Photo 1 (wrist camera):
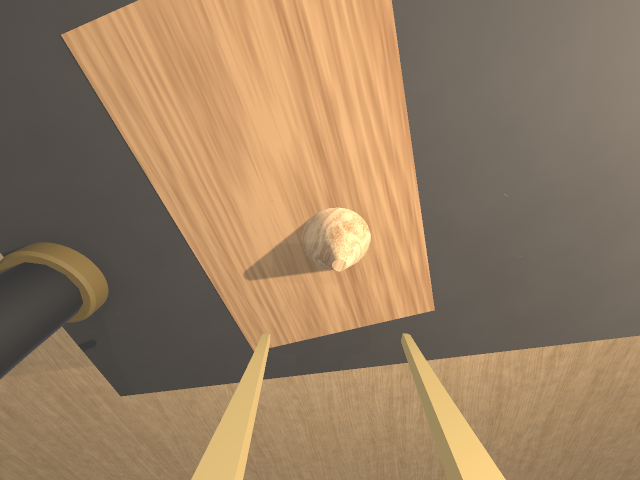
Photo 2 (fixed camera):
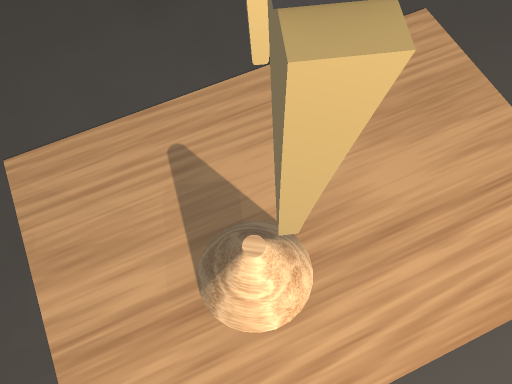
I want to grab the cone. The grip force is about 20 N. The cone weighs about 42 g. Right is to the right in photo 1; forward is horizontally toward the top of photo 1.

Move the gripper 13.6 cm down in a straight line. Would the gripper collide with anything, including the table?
Yes
